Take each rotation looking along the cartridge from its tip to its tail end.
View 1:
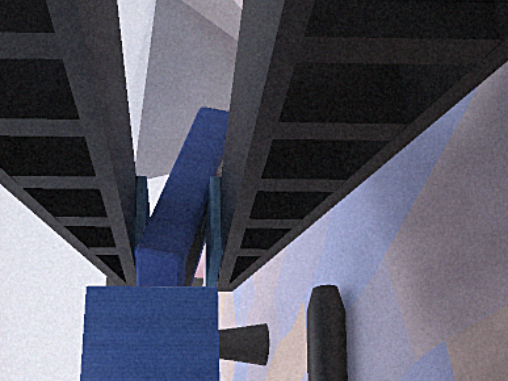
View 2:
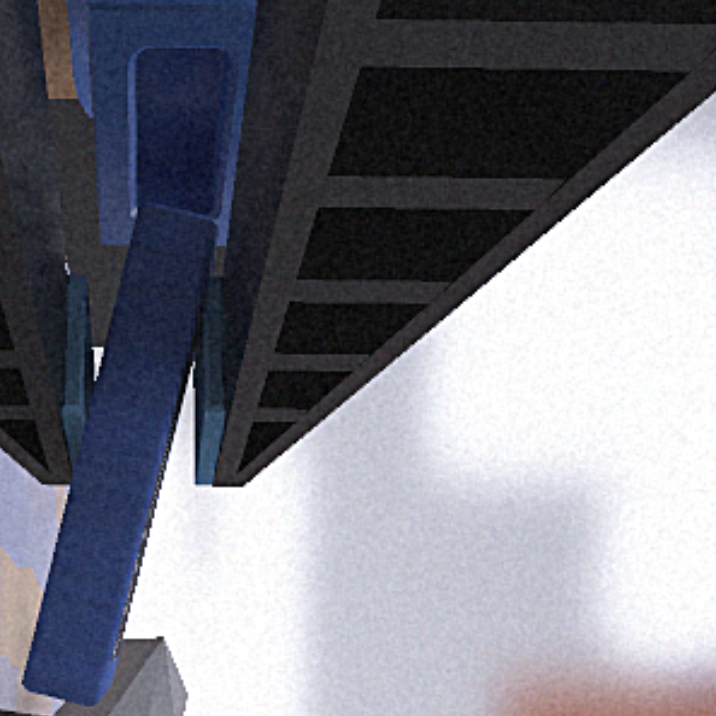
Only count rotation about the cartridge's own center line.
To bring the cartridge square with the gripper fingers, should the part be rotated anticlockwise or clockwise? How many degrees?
Anticlockwise, 2°
